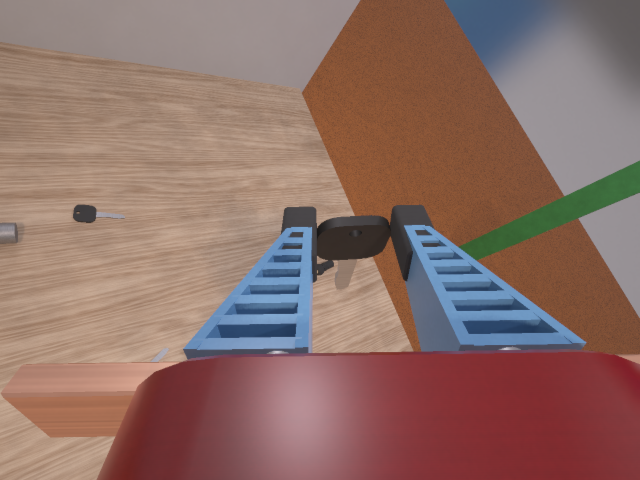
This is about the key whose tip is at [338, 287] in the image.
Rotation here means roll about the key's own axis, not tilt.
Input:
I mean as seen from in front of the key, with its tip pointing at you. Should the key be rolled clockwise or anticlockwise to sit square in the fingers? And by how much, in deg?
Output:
4° anticlockwise
